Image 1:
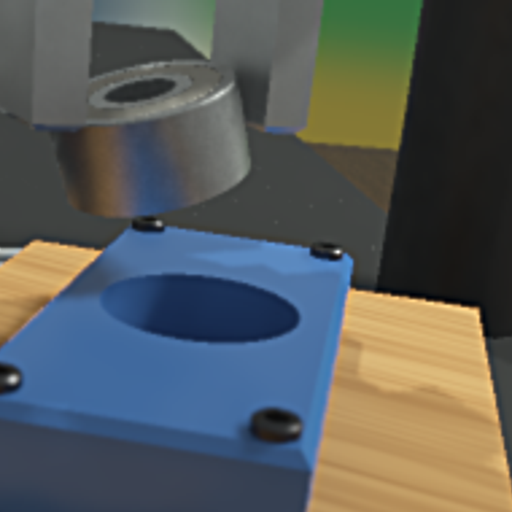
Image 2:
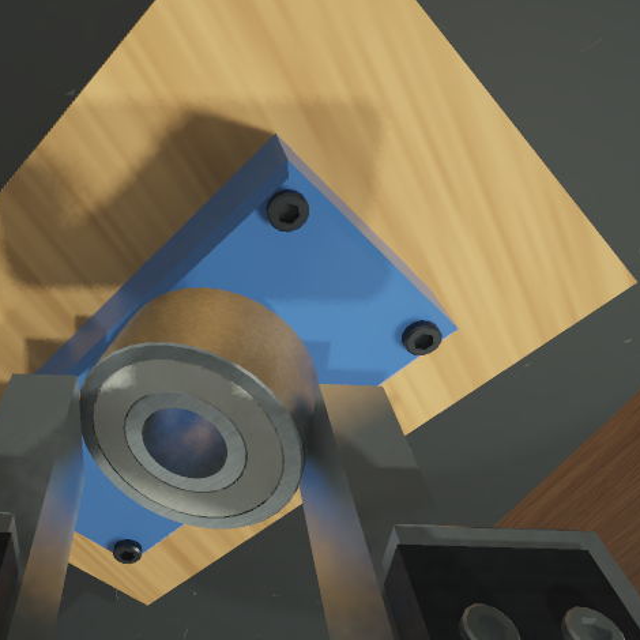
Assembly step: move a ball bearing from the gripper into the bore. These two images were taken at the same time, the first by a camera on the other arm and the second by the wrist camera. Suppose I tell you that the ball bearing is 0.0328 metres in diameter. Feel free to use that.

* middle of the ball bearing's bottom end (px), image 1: (158, 177)
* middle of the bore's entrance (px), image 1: (200, 305)
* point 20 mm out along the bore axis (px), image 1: (212, 186)
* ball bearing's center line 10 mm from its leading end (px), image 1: (147, 122)
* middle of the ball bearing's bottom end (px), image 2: (214, 378)
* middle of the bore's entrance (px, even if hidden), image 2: (196, 410)
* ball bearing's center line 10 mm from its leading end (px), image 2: (195, 418)
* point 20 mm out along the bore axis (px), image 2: (197, 488)
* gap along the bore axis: 16.4 mm
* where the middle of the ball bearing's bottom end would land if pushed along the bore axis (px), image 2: (211, 323)
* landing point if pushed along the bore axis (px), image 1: (151, 266)

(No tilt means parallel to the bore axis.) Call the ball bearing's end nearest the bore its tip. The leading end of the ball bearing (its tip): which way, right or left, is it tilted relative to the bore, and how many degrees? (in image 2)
Right, 18°

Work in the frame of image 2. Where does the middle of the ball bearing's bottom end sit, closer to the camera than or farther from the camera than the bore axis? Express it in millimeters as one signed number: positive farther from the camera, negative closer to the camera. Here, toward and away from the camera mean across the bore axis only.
-20.9

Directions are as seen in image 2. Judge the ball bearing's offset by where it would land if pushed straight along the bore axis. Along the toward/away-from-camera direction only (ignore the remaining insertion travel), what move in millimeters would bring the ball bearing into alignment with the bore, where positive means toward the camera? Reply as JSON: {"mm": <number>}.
{"mm": -20.9}

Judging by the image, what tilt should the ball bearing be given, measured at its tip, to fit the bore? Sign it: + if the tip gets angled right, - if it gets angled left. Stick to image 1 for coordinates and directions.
-16°

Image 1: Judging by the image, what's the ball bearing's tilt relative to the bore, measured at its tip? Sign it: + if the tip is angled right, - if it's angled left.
16°
